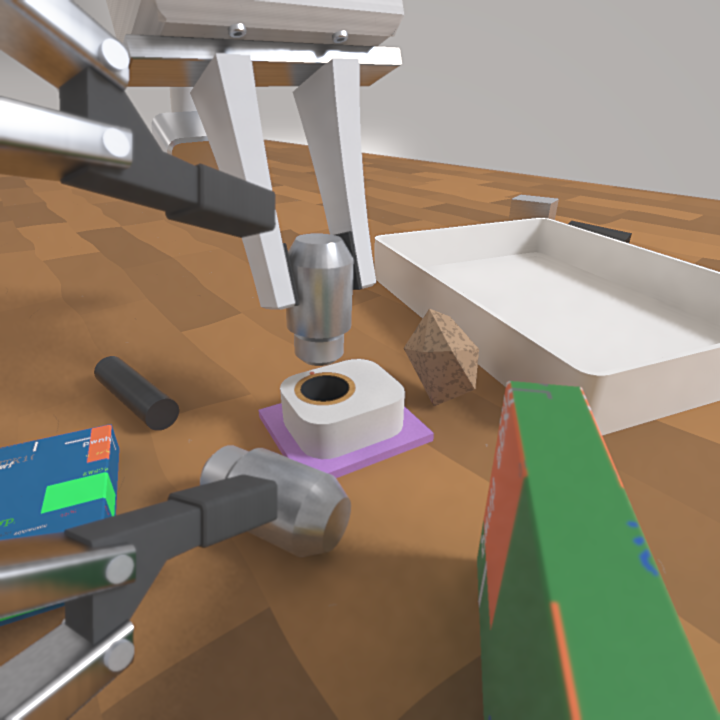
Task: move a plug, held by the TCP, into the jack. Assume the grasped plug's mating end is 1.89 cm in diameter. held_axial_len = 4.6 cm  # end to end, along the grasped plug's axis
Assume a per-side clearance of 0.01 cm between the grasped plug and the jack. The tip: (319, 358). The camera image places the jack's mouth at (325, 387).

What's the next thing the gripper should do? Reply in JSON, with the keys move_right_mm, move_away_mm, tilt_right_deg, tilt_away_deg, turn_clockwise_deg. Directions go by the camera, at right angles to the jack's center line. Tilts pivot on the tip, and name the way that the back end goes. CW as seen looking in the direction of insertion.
{"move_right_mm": 1.7, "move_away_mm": -7.1, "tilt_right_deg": -3, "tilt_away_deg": -2, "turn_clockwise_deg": 0}
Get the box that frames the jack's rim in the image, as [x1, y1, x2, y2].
[300, 375, 349, 401]
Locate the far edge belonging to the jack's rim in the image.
(324, 375)
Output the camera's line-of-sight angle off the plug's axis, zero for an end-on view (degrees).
63°
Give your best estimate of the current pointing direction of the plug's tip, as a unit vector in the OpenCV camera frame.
[-0.04, 0.89, 0.46]
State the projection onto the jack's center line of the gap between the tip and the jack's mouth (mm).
9.4 mm
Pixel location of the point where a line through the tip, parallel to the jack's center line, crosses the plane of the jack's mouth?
(320, 378)
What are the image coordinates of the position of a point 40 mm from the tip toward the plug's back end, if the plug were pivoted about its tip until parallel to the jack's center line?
(313, 257)
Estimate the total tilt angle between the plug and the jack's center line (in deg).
3°
